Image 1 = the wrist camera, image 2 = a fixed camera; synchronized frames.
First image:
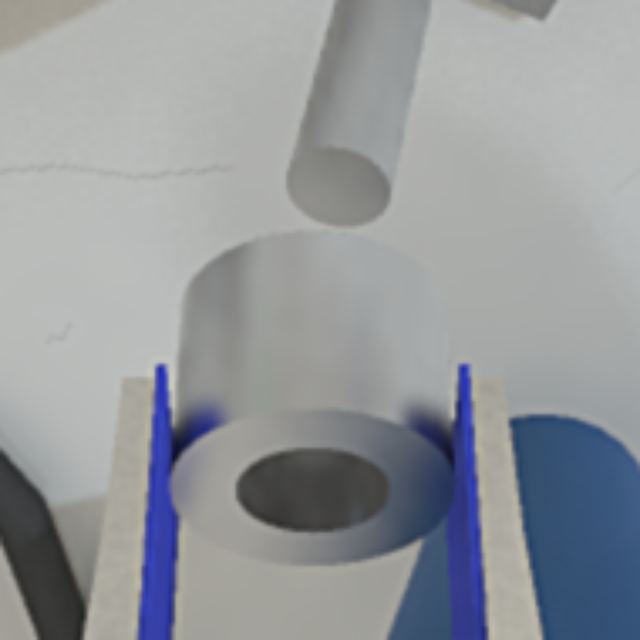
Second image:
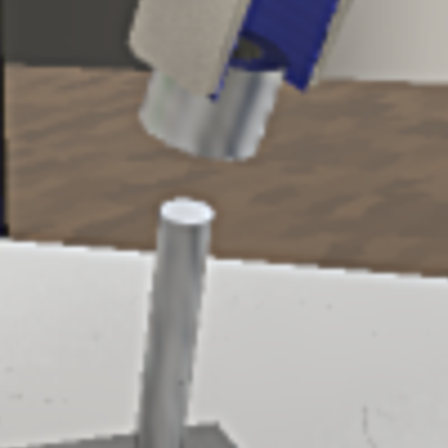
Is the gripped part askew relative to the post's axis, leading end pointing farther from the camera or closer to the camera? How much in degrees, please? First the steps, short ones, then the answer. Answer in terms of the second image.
Leading end at (197, 131)
10 mm back along its center line: (218, 72)
If it were straight, that would be at (204, 70)
The difference has a component of 1.1 px farther from the camera
At about 2.66 px/mm, that's 1.1 / 2.66 = 0.4 mm
Its rear end leans asin(0.4 / 10) = 2° that way, so its leading end points closer to the camera
Answer: Closer, 2°

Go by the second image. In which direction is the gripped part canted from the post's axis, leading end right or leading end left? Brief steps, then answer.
Leading end at (197, 131)
10 mm back along its center line: (218, 72)
If it were straight, that would be at (204, 70)
The difference has a component of 13.7 px right
At about 6.79 px/mm, that's 13.7 / 6.79 = 2.0 mm
Its rear end leans asin(2.0 / 10) = 12° that way, so its leading end points left
Answer: Left
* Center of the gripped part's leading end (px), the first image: (312, 313)
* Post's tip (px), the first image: (338, 188)
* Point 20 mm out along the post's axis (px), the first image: (290, 382)
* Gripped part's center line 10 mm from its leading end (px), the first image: (312, 432)
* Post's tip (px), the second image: (186, 211)
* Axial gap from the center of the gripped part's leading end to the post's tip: 13.4 mm
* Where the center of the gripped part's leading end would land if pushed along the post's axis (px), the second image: (188, 210)
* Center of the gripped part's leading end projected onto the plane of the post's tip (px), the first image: (343, 188)
